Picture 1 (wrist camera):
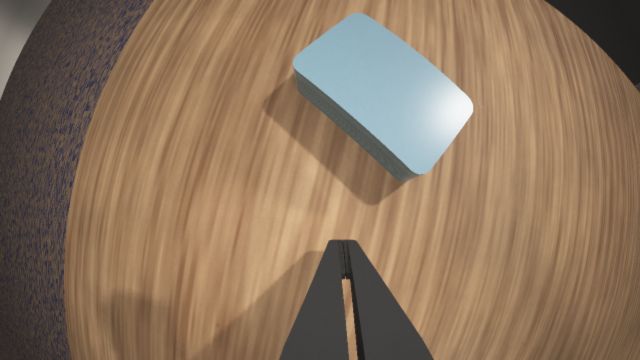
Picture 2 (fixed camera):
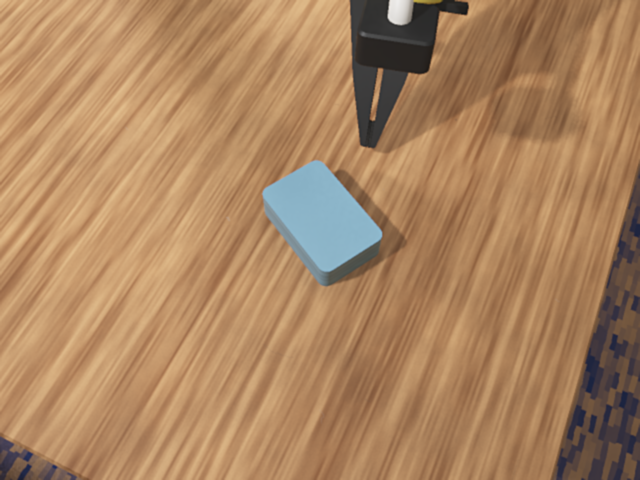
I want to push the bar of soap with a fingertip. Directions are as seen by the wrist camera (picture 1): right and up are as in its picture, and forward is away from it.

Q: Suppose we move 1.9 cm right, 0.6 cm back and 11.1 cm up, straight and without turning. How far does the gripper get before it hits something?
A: About 4.6 cm

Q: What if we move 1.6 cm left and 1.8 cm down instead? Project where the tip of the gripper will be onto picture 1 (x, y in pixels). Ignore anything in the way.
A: [306, 279]
